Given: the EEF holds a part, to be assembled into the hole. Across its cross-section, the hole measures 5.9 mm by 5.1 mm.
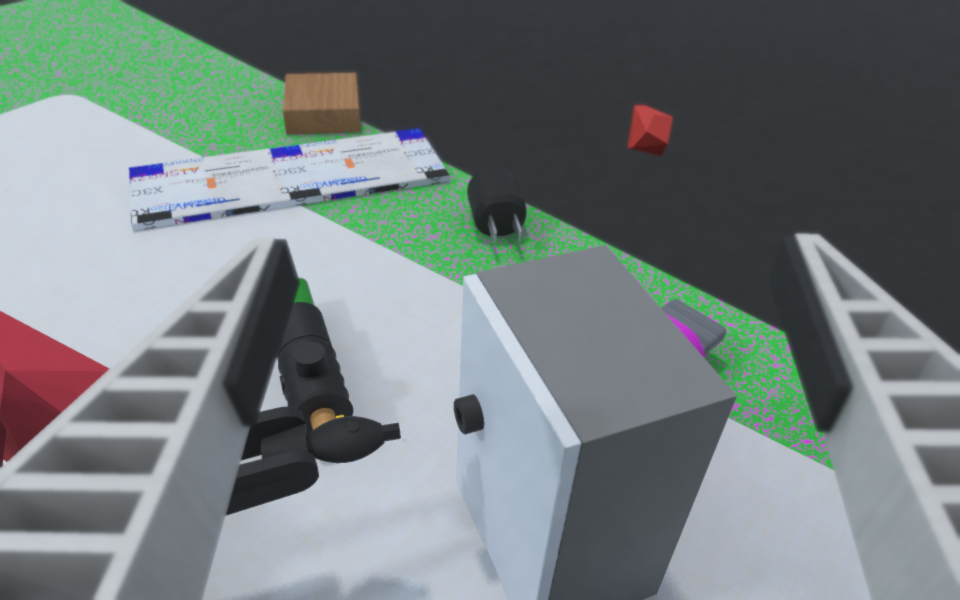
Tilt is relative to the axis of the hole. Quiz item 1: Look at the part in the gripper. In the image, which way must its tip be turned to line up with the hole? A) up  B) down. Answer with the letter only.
A

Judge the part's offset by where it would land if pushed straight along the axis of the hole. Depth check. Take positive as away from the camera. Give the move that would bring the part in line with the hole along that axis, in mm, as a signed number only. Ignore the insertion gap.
+2

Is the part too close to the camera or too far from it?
Too close

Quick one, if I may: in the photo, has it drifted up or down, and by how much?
Up, 1 mm

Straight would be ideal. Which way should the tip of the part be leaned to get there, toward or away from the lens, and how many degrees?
Away from the lens, 6°

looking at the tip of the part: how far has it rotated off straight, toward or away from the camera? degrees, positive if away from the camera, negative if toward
-6°

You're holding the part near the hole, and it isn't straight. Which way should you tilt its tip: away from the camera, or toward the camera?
away
